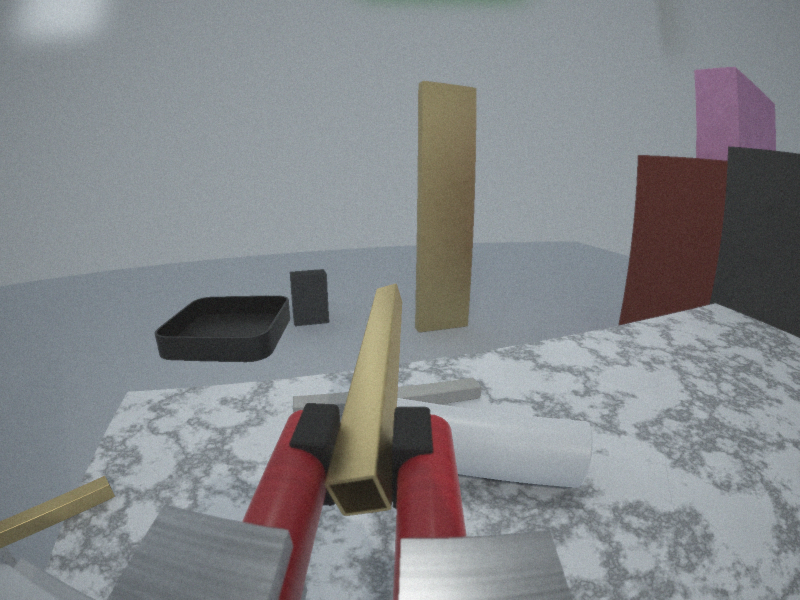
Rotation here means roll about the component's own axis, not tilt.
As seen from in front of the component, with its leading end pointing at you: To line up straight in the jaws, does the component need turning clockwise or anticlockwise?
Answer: Anticlockwise

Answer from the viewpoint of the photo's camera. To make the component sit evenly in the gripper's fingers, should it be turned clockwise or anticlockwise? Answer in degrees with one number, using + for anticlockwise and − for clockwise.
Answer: -17

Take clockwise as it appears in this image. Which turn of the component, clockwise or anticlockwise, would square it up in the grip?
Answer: Clockwise

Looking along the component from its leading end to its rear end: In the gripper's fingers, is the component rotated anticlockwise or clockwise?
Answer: Clockwise
